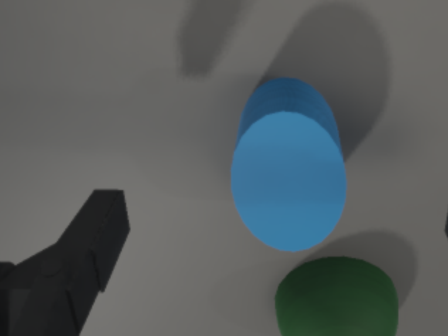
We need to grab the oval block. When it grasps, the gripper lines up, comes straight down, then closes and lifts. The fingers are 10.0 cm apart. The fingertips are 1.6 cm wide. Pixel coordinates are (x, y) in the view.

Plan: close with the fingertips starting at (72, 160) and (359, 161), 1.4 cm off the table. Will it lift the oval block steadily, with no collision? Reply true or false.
true
